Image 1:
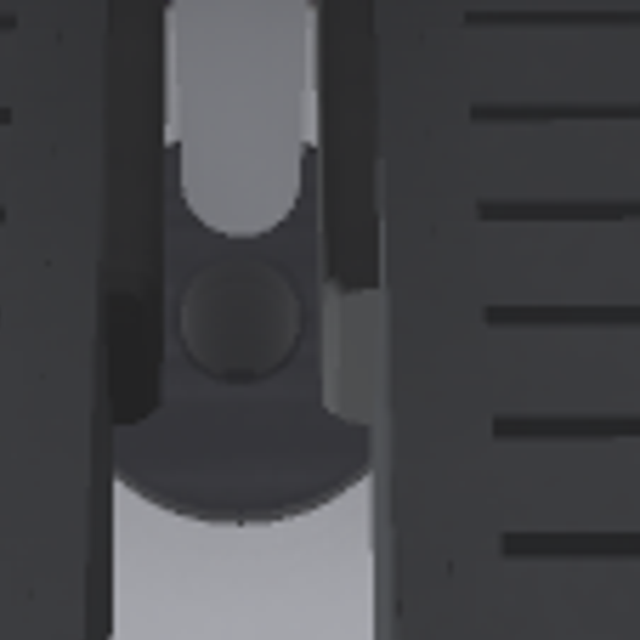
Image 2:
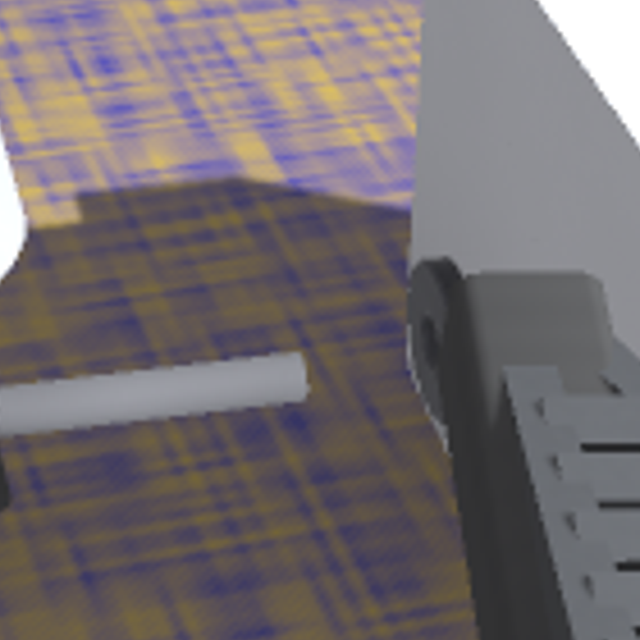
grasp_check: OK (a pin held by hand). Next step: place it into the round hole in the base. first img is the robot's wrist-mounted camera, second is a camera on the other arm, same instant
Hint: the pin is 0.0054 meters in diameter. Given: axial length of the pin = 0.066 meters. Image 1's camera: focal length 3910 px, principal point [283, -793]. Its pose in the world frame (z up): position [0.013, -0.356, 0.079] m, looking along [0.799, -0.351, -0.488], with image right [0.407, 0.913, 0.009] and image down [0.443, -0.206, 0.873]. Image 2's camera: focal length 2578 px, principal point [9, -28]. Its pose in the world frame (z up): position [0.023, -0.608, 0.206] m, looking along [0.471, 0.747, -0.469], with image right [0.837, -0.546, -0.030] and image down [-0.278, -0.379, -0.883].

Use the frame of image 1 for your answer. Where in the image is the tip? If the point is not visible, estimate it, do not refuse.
[241, 176]
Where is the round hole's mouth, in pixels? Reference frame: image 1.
[239, 315]
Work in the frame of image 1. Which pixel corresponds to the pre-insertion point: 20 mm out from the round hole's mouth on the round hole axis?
[239, 205]
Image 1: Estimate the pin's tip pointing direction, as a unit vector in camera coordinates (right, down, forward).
[-0.01, 0.49, 0.87]
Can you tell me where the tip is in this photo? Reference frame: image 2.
[301, 376]
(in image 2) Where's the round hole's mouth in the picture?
[429, 341]
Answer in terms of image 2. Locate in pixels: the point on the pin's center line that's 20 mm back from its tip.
[124, 397]
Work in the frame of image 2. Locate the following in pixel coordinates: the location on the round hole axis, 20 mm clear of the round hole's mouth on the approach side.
[254, 362]
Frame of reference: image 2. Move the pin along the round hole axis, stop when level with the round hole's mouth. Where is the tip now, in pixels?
[428, 361]
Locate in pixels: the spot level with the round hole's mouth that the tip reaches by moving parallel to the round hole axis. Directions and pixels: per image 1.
[241, 257]
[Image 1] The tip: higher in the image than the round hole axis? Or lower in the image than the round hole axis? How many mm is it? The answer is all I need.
higher, 2.8 mm
